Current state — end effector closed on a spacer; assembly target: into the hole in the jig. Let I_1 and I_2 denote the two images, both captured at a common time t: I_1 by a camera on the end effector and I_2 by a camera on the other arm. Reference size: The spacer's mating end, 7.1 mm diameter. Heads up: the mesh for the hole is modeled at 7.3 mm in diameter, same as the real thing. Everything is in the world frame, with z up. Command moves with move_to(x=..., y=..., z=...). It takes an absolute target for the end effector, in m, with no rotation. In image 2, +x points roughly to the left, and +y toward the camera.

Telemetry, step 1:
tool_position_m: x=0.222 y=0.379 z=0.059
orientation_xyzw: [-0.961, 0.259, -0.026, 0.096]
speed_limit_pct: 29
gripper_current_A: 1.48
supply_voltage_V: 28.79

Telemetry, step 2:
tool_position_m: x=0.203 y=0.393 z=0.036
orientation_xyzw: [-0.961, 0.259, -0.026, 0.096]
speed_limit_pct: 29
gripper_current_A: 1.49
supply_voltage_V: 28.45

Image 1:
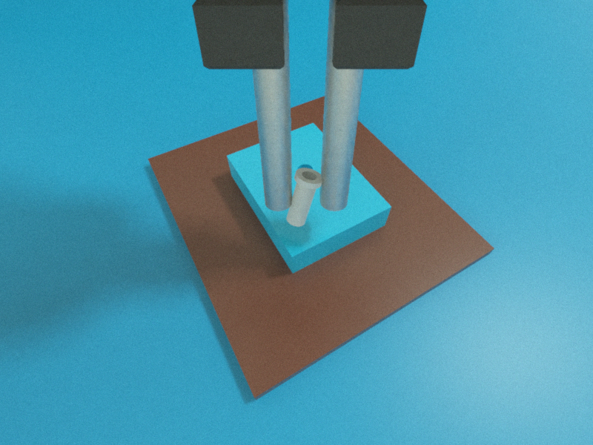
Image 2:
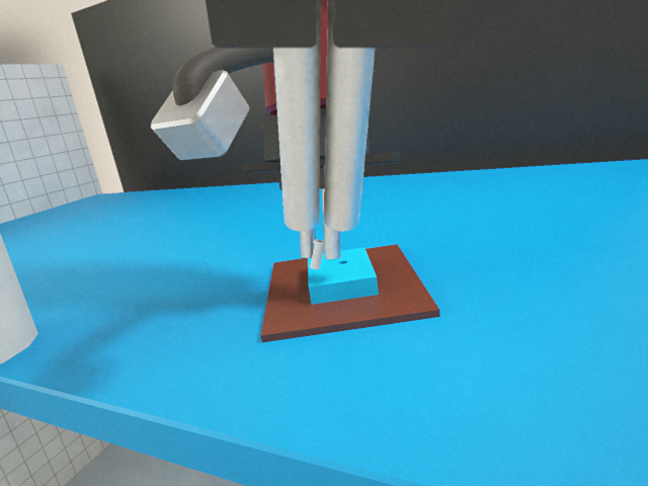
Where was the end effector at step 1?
x=0.222 y=0.379 z=0.059

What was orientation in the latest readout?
[-0.961, 0.259, -0.026, 0.096]
